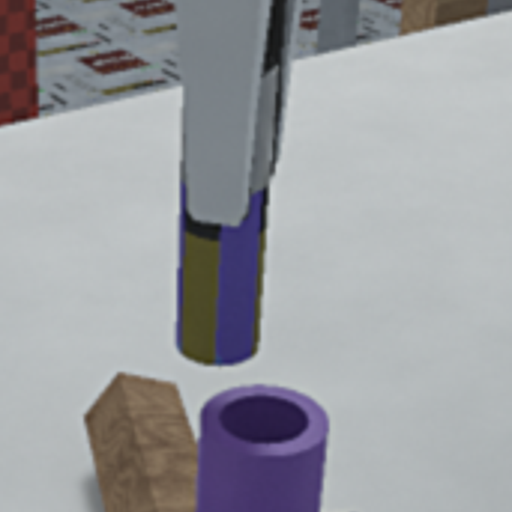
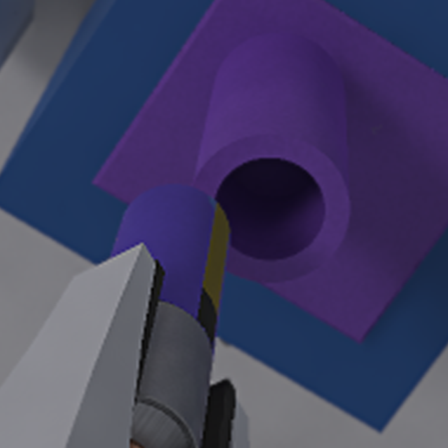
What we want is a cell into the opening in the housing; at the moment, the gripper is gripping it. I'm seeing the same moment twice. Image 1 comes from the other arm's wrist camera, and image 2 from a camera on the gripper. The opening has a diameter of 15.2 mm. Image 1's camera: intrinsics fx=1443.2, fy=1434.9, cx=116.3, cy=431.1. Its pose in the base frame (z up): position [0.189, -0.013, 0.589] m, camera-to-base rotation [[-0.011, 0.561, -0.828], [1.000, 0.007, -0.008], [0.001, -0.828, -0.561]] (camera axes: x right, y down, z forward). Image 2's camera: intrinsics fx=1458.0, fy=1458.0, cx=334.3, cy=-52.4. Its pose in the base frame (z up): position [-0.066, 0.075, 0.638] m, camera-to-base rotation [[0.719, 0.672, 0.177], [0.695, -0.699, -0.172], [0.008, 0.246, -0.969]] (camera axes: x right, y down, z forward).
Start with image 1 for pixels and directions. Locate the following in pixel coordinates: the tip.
(217, 346)
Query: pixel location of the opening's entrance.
(264, 418)
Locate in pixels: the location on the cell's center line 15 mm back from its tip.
(220, 268)
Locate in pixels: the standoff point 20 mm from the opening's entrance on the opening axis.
(271, 315)
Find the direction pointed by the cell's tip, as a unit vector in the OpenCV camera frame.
[0.00, 0.83, 0.56]
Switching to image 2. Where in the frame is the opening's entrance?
(269, 209)
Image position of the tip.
(175, 233)
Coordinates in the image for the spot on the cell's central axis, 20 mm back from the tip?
(158, 308)
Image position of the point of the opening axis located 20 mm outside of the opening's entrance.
(263, 277)
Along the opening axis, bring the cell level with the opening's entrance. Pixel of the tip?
(181, 205)
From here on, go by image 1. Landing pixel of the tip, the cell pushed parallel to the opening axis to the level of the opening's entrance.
(215, 390)
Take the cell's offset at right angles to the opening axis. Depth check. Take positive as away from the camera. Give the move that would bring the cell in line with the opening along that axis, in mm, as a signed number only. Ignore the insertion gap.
-8.3
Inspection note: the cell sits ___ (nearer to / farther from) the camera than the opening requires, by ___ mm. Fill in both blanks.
Farther from, 8.3 mm
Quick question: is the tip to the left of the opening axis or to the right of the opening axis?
left
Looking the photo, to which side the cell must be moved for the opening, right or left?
Right
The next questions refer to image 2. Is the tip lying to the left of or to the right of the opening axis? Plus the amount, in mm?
11.9 mm left
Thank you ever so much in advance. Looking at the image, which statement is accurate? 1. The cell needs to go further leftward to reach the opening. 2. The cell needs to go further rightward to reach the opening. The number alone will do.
2
